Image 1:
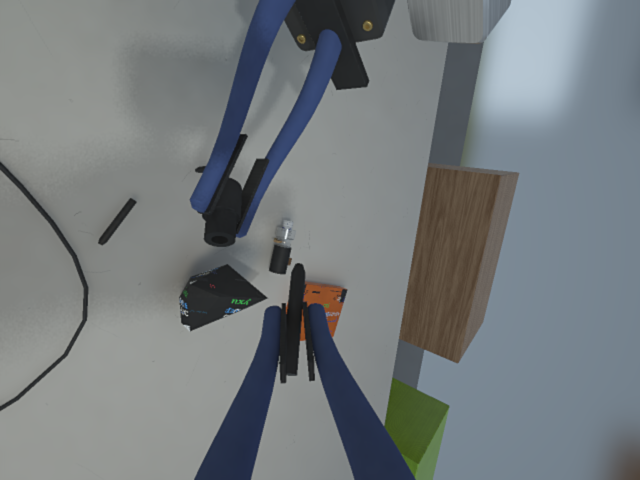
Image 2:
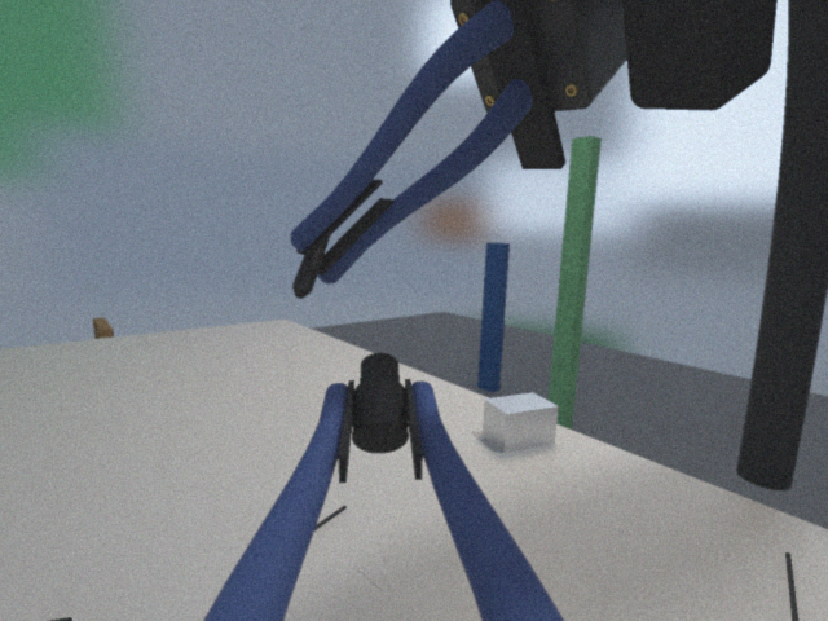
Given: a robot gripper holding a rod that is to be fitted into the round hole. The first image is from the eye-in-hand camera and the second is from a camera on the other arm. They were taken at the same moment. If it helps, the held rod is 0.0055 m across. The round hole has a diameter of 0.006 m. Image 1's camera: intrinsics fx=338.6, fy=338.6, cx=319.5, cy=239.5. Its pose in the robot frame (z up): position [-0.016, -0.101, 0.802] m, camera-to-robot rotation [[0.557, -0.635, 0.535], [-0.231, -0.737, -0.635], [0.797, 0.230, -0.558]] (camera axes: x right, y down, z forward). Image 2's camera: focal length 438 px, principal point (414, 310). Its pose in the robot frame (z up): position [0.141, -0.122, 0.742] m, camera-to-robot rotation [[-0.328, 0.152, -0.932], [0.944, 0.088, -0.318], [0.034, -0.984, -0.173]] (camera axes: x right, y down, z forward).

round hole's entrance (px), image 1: (219, 239)
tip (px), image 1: (299, 264)
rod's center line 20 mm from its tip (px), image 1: (294, 316)
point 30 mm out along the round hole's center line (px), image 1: (213, 321)
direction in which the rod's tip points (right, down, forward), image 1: [0.06, -0.87, 0.49]
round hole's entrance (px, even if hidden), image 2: (379, 365)
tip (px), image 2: (300, 293)
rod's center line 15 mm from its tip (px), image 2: (310, 265)
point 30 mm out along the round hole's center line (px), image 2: (378, 298)
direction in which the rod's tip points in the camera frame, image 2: [0.01, 0.58, -0.82]
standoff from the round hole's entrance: 7.4 mm
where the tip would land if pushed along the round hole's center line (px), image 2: (296, 312)
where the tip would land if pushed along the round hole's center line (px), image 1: (298, 247)
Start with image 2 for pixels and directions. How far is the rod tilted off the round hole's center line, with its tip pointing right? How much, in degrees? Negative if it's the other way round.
-4
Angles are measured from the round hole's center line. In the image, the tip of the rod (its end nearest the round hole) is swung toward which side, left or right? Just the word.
left
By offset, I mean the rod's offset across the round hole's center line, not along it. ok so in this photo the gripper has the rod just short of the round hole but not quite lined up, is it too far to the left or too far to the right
too far to the left
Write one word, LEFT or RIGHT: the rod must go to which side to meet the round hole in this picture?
RIGHT
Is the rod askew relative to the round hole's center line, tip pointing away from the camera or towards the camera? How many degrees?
6° towards
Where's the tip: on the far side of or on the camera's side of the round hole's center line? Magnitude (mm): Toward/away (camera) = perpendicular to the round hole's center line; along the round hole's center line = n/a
18.5 mm to the camera's side
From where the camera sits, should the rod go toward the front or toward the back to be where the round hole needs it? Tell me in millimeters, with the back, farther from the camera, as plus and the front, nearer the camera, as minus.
+18.5 mm
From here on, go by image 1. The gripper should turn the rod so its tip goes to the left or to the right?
So the tip goes to the left.
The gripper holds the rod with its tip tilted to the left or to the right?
The tip is tilted to the right.
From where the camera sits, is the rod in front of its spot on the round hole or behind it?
behind
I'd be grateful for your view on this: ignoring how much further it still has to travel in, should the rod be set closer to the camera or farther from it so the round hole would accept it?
closer
